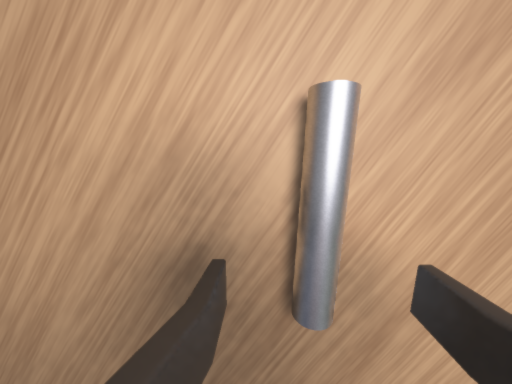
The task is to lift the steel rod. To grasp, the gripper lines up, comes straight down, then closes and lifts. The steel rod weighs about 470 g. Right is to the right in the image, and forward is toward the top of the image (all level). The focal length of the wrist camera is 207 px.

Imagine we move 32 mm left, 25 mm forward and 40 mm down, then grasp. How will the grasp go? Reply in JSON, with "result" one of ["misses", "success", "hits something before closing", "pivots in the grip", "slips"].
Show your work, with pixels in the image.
Open fingertips: (184, 202) and (315, 205)
Their height above the table: 6 mm
Way in: a finger hits the steel rod at (331, 192).
Answer: {"result": "hits something before closing"}
